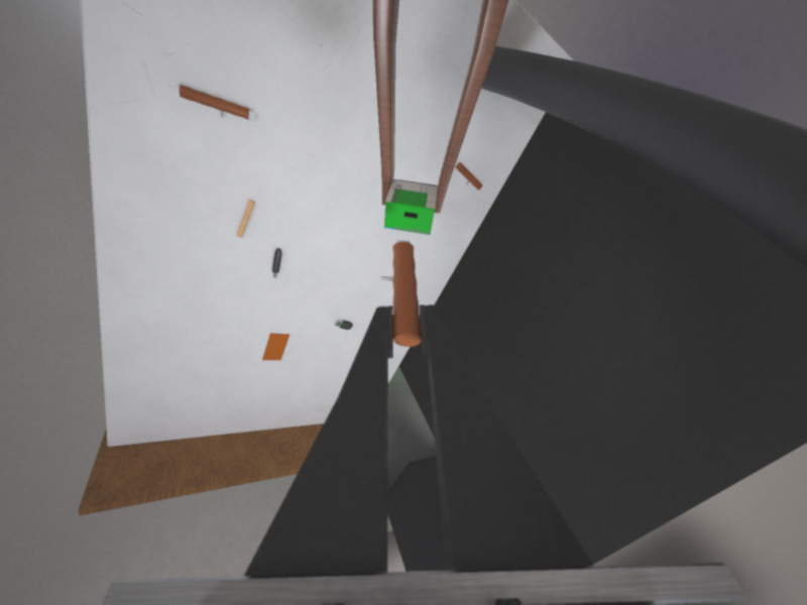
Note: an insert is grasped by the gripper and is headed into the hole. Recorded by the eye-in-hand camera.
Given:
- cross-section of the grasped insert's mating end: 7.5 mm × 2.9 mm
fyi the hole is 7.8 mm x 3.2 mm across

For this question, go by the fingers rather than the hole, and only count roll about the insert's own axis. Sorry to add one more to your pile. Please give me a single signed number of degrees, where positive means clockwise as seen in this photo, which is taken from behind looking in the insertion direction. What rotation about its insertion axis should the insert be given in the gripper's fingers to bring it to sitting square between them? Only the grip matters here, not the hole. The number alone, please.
-8
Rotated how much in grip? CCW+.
-8°
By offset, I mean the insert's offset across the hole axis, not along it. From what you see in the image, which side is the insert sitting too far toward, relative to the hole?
The left
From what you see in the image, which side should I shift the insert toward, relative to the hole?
The right
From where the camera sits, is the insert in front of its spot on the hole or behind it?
behind
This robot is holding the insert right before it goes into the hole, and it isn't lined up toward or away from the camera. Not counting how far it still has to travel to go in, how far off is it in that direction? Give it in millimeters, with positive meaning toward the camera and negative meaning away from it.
-5 mm
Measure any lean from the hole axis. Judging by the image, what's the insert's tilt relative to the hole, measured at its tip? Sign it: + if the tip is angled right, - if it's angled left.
-9°
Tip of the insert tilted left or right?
Left
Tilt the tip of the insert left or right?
Right
